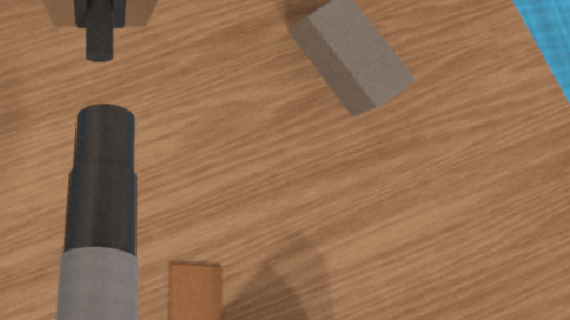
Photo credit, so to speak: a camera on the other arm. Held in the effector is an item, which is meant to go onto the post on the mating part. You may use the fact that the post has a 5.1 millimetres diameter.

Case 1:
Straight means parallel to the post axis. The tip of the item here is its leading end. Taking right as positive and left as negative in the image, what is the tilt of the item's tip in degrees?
2°
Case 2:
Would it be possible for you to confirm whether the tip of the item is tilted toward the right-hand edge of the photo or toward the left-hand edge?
It is tilted toward the right-hand edge.
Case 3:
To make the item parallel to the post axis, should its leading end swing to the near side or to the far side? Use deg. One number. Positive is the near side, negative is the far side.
+12
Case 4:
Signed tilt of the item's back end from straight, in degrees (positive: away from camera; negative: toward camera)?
-12°
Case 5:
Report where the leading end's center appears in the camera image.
(106, 117)
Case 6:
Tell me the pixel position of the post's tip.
(99, 57)
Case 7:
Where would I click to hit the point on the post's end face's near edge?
(99, 52)
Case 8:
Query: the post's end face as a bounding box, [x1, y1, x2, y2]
[85, 52, 113, 62]
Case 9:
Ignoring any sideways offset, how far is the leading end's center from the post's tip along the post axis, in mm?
11.4 mm
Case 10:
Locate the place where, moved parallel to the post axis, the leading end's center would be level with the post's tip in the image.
(106, 57)
